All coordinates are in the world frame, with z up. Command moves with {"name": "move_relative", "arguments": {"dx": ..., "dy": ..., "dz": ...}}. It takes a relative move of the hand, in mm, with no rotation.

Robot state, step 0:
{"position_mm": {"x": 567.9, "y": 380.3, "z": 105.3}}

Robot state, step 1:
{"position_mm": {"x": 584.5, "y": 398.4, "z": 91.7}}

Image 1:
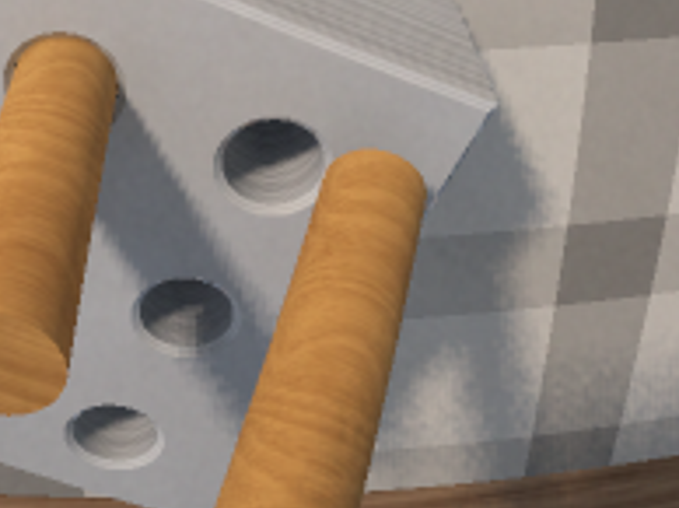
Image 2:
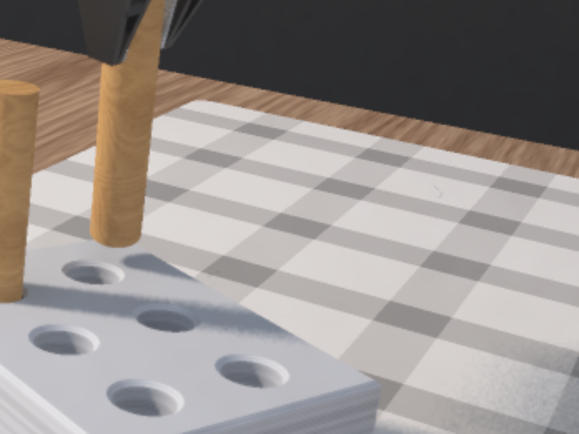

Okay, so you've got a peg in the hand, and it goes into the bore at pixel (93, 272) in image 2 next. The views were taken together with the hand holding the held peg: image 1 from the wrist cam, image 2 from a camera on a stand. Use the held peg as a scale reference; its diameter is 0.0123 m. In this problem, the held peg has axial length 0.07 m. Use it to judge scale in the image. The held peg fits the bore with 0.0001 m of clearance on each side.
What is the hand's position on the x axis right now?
584.5
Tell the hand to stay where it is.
{"name": "move_relative", "arguments": {"dx": 0.0, "dy": 0.0, "dz": 0.0}}
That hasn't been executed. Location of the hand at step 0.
{"x": 567.9, "y": 380.3, "z": 105.3}
